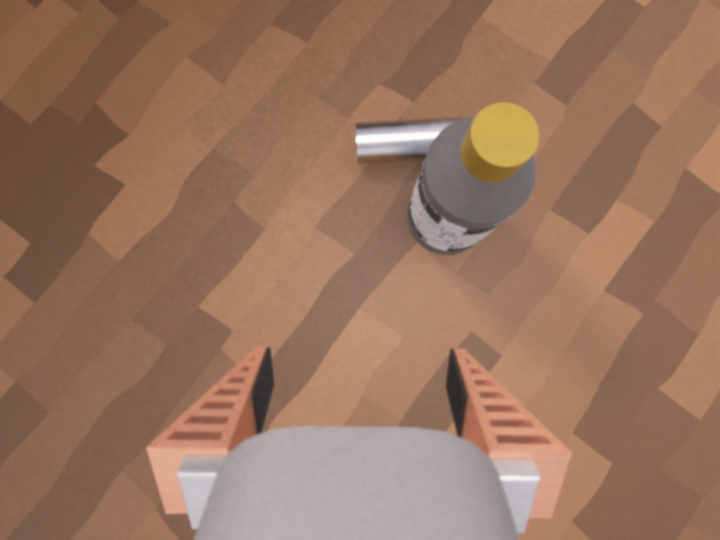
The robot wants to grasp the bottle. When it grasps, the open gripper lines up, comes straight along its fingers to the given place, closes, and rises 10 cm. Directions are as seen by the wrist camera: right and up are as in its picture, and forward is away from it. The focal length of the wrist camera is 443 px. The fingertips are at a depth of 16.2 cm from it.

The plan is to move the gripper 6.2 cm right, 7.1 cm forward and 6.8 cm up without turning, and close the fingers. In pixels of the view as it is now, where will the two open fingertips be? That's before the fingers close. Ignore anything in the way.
[417, 207] and [539, 208]

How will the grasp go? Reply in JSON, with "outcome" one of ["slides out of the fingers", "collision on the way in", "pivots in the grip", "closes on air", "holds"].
{"outcome": "holds"}

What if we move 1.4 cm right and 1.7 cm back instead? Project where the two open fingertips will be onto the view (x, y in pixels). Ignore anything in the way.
[305, 377] and [501, 379]

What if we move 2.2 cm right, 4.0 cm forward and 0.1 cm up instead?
[337, 344] and [477, 345]

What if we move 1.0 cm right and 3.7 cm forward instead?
[310, 348] and [452, 349]

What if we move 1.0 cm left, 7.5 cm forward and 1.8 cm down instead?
[282, 368] and [401, 370]

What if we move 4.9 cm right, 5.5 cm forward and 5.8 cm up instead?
[395, 222] and [526, 223]

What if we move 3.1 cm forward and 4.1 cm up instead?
[286, 255] and [433, 257]

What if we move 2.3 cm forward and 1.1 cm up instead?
[283, 328] and [436, 330]

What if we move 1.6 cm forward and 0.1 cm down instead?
[280, 359] and [439, 360]
